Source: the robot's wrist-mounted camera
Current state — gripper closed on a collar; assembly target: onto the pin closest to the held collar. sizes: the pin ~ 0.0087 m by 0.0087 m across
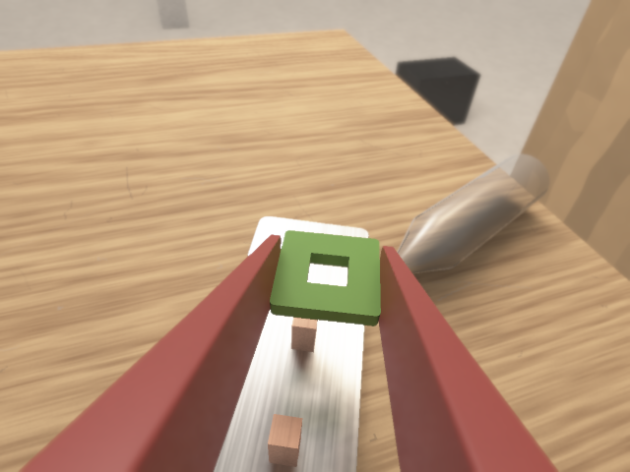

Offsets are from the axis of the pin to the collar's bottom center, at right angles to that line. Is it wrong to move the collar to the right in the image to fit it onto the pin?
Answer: Yes

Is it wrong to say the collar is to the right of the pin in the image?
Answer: No

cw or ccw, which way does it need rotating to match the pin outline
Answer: cw

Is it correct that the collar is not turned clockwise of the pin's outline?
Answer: Yes
